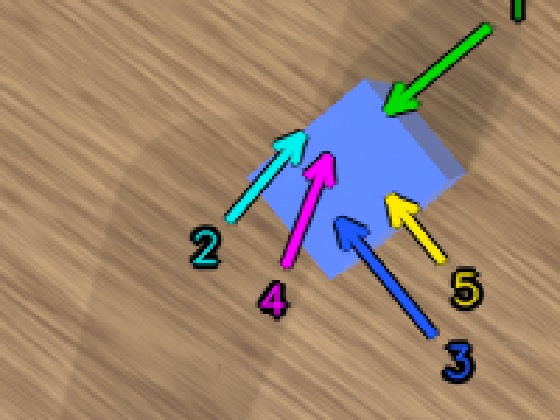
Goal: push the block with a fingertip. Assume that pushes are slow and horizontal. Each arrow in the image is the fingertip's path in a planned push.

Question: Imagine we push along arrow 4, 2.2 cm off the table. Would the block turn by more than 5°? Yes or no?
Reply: Yes
